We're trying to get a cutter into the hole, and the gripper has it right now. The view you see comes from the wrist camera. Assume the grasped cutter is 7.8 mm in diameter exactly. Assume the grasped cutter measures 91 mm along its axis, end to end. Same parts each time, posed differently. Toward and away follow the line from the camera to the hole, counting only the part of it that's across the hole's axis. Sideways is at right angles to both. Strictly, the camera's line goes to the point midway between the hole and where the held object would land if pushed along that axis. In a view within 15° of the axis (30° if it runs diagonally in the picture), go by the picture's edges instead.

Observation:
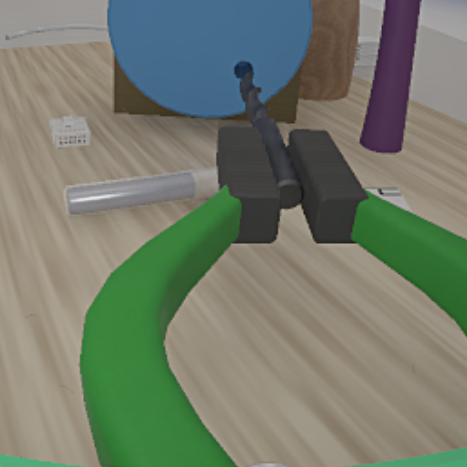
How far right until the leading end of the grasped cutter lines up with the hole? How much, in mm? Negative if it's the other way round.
-0.4

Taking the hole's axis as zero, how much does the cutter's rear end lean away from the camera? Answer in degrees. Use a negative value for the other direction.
1

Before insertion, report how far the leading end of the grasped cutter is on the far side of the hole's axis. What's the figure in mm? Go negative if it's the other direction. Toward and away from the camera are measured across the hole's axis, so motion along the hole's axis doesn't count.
-1.5

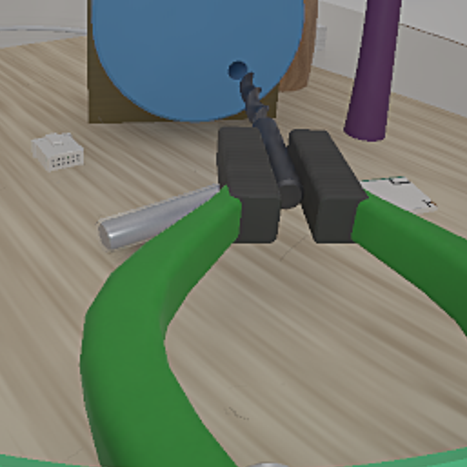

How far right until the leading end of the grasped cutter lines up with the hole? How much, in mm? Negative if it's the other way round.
0.0

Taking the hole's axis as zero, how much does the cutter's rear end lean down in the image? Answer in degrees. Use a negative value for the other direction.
-2

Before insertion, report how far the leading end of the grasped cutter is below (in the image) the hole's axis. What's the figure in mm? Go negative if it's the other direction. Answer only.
0.0

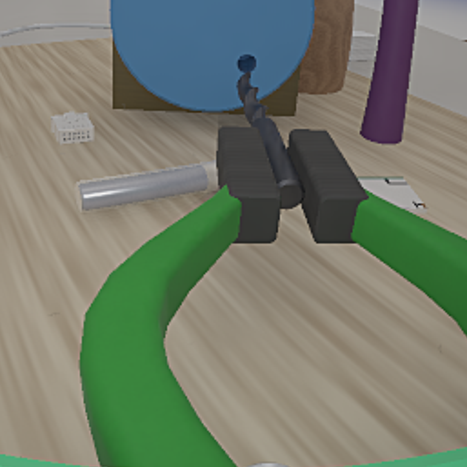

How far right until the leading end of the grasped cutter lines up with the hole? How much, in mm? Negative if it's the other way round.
3.4

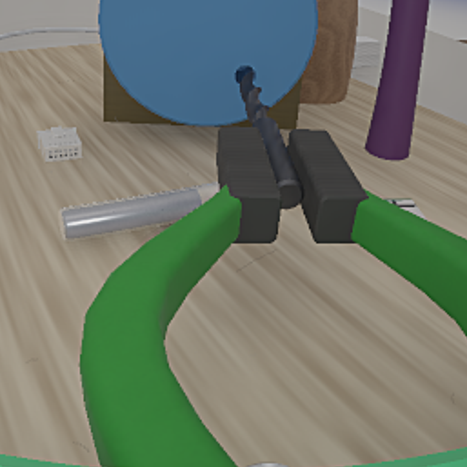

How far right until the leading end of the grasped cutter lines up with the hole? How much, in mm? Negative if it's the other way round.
0.0

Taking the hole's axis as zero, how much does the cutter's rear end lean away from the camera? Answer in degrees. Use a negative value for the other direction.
0

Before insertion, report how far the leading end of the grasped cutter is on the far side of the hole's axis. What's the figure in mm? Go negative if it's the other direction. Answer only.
0.0

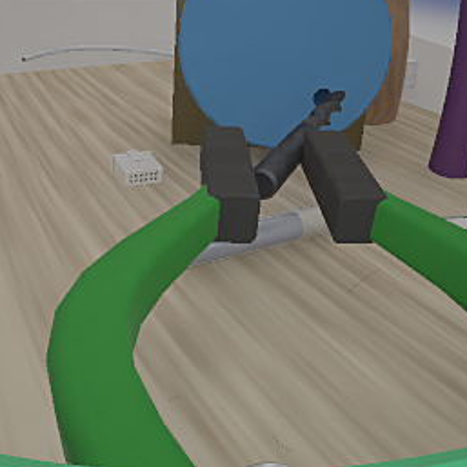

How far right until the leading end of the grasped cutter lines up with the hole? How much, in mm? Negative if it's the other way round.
-3.6

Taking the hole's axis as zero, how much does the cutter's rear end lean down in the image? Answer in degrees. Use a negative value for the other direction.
-2

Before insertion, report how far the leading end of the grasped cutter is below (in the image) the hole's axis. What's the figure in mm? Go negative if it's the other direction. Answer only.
-2.8

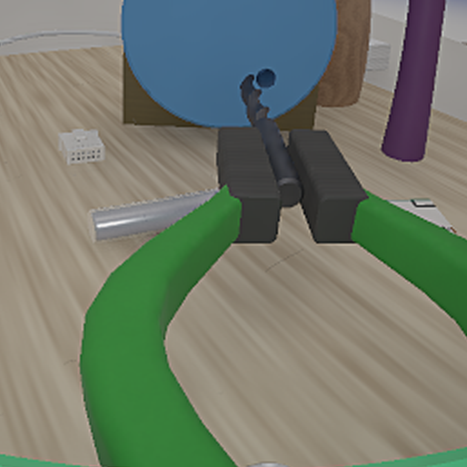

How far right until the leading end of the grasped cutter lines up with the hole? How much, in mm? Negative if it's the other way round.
7.3

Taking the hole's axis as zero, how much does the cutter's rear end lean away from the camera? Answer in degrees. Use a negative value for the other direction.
0

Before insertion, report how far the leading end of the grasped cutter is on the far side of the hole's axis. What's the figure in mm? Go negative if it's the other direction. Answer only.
-4.0

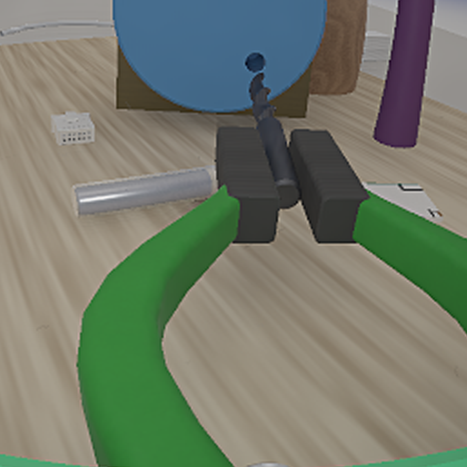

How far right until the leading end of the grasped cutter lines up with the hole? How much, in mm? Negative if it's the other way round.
1.8

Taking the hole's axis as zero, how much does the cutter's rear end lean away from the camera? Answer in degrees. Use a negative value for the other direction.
-1

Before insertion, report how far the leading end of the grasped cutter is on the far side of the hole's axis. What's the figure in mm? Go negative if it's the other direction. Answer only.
3.8

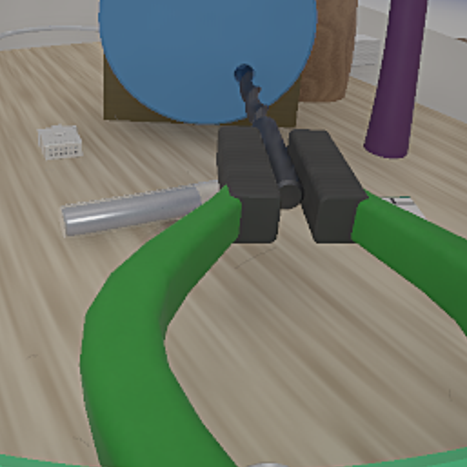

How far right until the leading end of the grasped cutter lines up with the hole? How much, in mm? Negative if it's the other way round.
0.0

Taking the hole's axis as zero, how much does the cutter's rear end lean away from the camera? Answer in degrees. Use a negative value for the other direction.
0

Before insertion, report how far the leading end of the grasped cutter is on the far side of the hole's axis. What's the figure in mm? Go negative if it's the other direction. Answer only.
0.0
